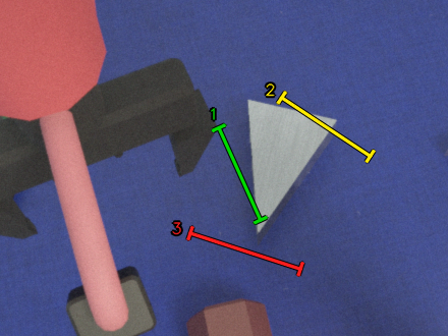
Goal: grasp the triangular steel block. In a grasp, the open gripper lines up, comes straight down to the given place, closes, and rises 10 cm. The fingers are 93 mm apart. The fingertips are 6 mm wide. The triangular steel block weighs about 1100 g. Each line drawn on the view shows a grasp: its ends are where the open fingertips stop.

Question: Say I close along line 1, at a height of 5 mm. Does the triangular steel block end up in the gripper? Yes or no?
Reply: No
